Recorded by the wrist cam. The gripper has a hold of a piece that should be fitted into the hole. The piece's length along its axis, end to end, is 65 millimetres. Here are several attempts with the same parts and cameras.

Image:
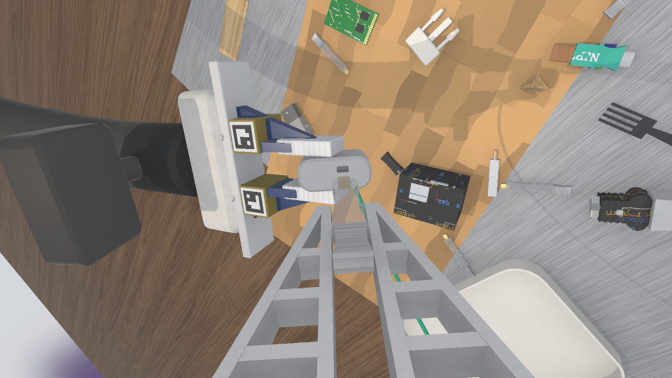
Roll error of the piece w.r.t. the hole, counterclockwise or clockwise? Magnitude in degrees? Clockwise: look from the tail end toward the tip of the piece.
0.0°

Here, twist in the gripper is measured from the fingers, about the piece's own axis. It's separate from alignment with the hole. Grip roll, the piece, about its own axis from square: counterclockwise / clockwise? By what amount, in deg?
0.0°

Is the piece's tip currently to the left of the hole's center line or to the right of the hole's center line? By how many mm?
0.0 mm

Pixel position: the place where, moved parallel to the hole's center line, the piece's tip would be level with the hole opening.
[342, 169]

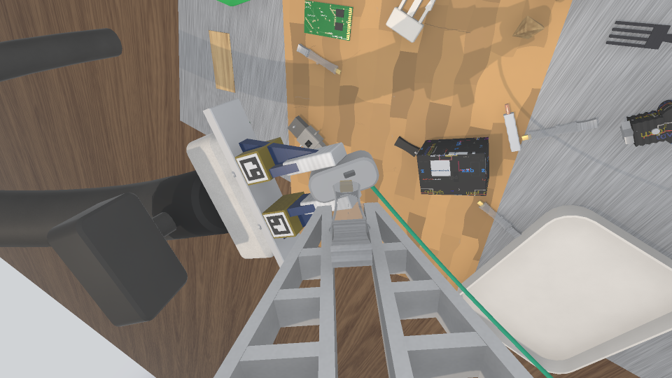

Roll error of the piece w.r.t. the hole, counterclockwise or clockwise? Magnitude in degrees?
16.4° clockwise

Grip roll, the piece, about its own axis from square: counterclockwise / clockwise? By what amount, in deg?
0.0°

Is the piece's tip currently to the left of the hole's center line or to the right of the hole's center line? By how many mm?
2.1 mm left

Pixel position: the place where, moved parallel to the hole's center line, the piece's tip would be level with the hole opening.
[344, 170]

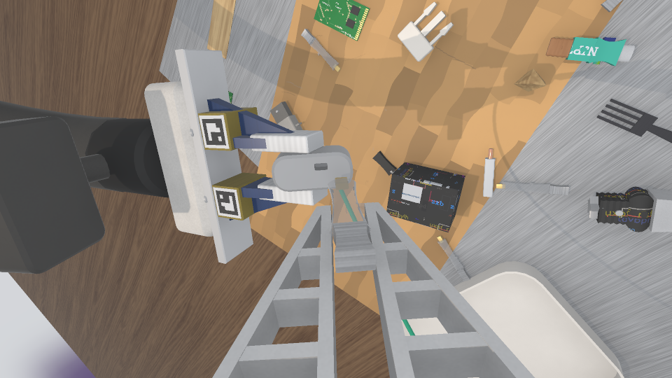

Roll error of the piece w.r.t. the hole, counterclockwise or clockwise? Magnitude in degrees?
0.0°

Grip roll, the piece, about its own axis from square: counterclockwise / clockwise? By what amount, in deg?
0.0°

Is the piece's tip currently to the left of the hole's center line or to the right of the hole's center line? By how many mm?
8.3 mm right

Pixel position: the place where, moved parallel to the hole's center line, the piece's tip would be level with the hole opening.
[340, 178]

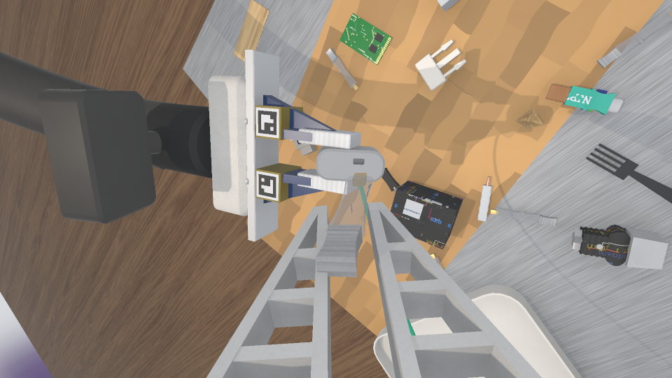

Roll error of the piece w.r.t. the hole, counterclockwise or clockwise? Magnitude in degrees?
7.0° counterclockwise

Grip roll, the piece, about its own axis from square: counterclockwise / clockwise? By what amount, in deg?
0.5° counterclockwise

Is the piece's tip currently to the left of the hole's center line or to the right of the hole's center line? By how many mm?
1.4 mm left

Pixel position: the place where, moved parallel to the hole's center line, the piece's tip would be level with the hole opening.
[355, 162]
